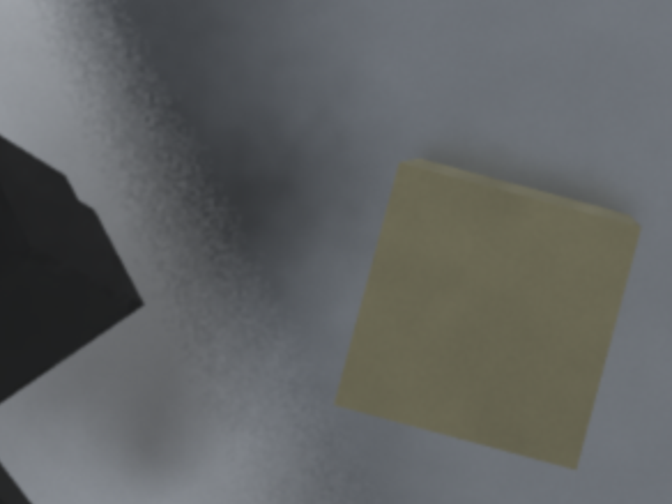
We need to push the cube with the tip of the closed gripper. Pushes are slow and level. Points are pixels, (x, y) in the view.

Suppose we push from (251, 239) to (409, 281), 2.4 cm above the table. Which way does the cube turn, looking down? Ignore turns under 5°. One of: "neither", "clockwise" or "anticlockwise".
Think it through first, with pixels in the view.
In the view, it goes mostly right.
The center of mass is at (492, 303).
The push's line passes through the center of mass.
Pushing right, through the center of mass, slides it with almost no turn.
Answer: neither
